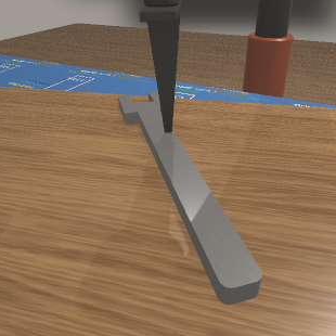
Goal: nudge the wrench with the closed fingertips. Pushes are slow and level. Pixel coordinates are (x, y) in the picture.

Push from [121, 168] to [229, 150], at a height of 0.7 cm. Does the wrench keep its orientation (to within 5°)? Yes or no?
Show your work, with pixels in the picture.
In the picture, it goes mostly right.
The center of mass is at [166, 148].
The push's line passes below the center of mass.
Pushing right, below the center of mass, turns it counterclockwise.
Answer: No
